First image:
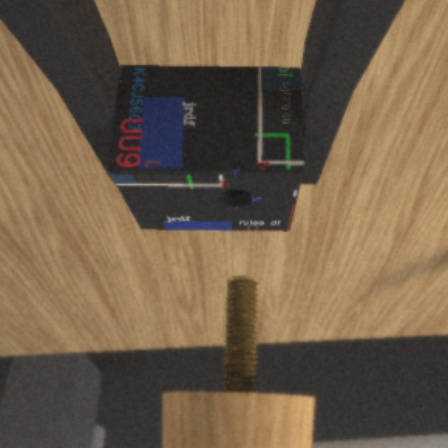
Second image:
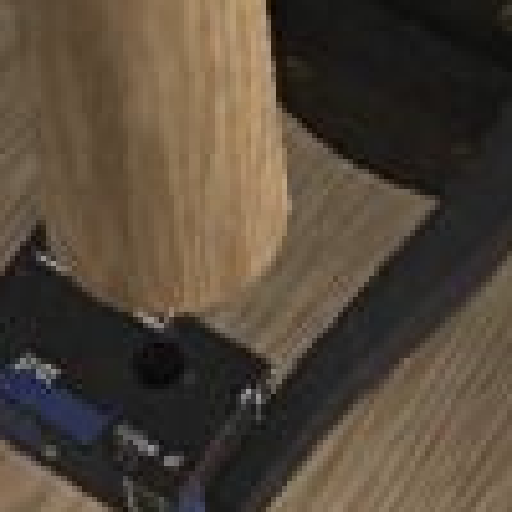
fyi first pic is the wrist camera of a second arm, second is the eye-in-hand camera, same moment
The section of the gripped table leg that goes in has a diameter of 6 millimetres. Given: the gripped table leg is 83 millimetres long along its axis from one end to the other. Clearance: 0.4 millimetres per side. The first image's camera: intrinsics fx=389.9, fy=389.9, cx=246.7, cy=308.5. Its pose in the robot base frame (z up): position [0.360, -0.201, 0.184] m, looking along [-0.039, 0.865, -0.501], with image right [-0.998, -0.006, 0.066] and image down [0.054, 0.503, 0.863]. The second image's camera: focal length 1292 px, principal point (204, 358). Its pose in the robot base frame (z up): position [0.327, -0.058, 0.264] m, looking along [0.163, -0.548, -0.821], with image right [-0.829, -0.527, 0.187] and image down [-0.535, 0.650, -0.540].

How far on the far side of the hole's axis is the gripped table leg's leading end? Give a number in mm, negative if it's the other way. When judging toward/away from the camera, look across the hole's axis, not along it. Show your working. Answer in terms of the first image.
The first image: tip at (243, 280), hole at (235, 198)
The second image: tip at (177, 291), hole at (159, 364)
Let g be the gap along the axis, d the offset away from the first image's camera, and s the offset to the right in the first image
s ≈ 1.7 mm
In the first image it looks 14.2 mm out along the axis: 0.86 g + 0.52 d - 0.01 s = 14.2
In the second image it looks 8.1 mm out along the axis: 0.39 g - 0.69 d - 0.61 s = 8.1
Solving: g = 18.3 mm, d = -2.9 mm
=> -2.9
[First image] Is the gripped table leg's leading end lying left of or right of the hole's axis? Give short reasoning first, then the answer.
Tip at (243, 280), hole at (235, 198)
Gap along the axis ≈ 18.2 mm
Pushed straight in, it lands at (244, 190)
Its miss has a component of 8.5 px right
Scale that way ≈ 5.13 px/mm
Offset = 8.5 / 5.13 = 1.7 mm
=> Right
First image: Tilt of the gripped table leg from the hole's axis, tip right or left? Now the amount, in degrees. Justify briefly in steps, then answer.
Tip at (243, 280)
20 mm back along its center line: (239, 395)
If it were straight, that would be at (241, 395)
The difference has a component of 2.3 px left
At about 6.02 px/mm, that's 2.3 / 6.02 = 0.4 mm
Its tail end leans asin(0.4 / 20) = 1° that way, so its tip points right
=> 1° right
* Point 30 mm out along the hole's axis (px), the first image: (232, 348)
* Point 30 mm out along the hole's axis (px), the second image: (145, 255)
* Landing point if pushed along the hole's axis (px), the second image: (182, 354)
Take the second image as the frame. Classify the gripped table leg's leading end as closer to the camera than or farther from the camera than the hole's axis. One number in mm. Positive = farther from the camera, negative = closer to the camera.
1.1
